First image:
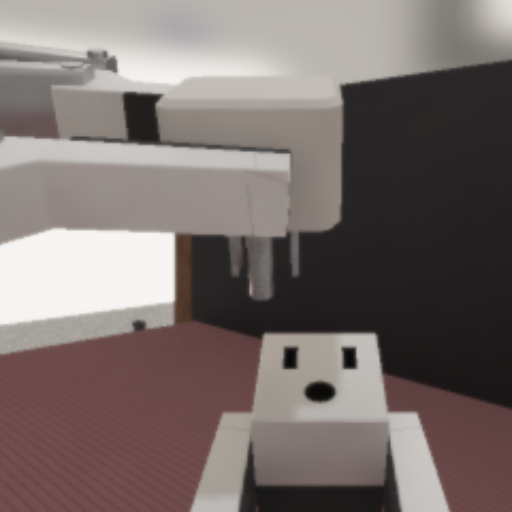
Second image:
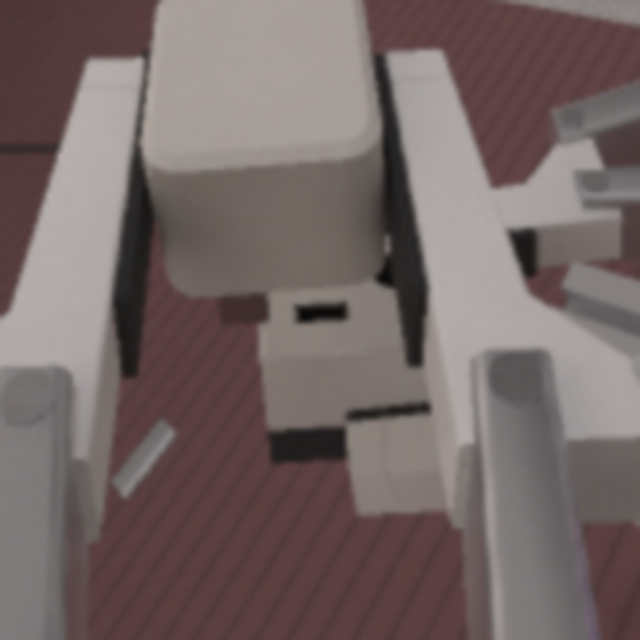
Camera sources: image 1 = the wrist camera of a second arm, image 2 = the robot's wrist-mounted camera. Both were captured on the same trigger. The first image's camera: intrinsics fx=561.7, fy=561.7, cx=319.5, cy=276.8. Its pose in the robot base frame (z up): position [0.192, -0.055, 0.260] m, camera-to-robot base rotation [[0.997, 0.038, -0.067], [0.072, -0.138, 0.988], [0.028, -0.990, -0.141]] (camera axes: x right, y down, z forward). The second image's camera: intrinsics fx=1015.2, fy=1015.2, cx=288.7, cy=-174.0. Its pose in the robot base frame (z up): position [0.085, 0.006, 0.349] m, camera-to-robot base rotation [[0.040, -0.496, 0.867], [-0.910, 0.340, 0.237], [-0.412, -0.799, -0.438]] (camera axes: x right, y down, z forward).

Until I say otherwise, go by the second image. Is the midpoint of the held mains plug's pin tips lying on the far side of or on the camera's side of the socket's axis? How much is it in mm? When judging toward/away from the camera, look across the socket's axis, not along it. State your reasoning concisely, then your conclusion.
The second image: tip at (284, 274), socket at (352, 272)
The first image: tip at (264, 281), socket at (319, 372)
Let g be the gap along the axis, d the offset away from the second image's camera, and s the offset to the right in the second image
s ≈ -9.7 mm
In the second image it looks -0.2 mm out along the axis: 0.6 g + 0.8 d + 0.04 s = -0.2
In the first image it looks 18.7 mm out along the axis: 0.77 g - 0.01 d - 0.63 s = 18.7
Solving: g = 16.2 mm, d = -11.9 mm
=> 11.9 mm to the camera's side
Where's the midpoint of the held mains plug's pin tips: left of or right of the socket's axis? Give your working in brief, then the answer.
Tip at (284, 274), socket at (352, 272)
Gap along the axis ≈ 16.0 mm
Pushed straight in, it lands at (290, 347)
Its miss has a component of 65.9 px left
Scale that way ≈ 6.82 px/mm
Offset = 65.9 / 6.82 = 9.7 mm
=> Left
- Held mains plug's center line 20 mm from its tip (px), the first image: (259, 190)
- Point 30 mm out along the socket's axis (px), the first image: (319, 242)
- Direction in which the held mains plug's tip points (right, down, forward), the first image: [0.00, 0.88, 0.47]
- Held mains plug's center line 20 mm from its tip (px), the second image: (272, 170)
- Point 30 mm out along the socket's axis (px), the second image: (348, 129)
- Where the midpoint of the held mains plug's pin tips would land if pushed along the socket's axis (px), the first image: (268, 344)
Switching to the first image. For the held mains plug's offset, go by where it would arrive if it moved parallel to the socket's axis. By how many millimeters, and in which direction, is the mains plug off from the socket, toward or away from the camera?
10.6 mm away from the camera
